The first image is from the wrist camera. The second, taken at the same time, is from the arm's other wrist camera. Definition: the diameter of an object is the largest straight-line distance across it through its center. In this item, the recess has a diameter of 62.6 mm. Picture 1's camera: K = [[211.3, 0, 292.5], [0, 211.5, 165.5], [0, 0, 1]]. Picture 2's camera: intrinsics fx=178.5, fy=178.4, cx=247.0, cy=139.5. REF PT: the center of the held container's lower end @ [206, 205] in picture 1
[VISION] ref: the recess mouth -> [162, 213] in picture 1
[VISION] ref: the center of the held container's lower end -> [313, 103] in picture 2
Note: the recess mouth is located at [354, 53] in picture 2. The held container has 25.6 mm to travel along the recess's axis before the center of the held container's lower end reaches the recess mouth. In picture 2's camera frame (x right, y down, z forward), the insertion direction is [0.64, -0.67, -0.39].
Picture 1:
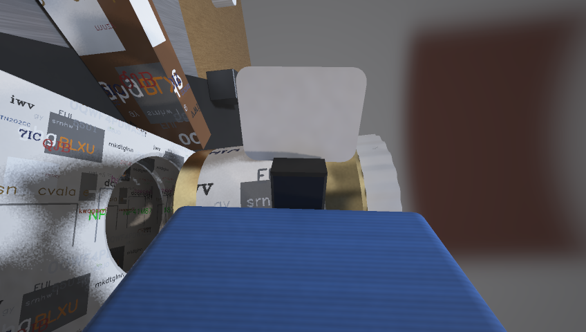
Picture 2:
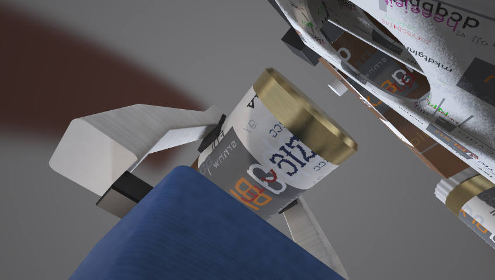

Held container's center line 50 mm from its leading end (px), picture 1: [300, 197]
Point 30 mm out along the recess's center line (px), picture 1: [216, 210]
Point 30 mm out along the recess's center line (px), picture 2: [301, 105]
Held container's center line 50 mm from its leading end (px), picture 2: [250, 167]
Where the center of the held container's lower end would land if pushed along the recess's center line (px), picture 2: [359, 59]
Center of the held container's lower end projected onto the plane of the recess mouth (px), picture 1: [160, 208]

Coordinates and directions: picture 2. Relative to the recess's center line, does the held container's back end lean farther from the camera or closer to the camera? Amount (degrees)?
Farther, 1°

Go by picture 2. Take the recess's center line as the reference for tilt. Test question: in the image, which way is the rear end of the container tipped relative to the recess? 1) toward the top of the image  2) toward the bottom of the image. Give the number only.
2

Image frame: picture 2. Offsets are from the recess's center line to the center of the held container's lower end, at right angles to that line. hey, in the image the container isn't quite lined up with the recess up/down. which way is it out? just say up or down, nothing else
down

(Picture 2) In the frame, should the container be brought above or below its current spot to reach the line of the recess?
Above
